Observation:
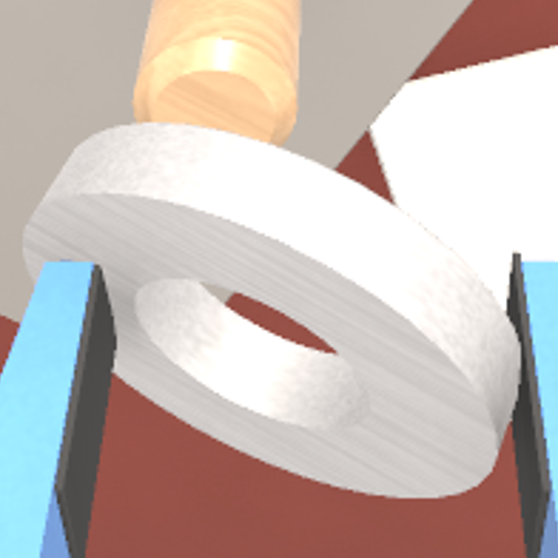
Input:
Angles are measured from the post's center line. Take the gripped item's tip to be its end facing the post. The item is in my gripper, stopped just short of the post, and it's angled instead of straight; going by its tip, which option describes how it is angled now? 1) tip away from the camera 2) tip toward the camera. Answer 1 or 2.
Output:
2

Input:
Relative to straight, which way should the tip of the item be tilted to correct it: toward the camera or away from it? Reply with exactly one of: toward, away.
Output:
away

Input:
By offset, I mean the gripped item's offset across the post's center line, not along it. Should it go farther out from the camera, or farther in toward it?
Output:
Farther in toward the camera, 3.0 mm.

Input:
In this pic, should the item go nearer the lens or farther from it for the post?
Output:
Nearer

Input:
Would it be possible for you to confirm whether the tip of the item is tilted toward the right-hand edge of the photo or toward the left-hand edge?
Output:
It is tilted toward the right-hand edge.

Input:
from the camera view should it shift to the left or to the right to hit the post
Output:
to the left

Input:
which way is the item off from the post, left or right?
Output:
right
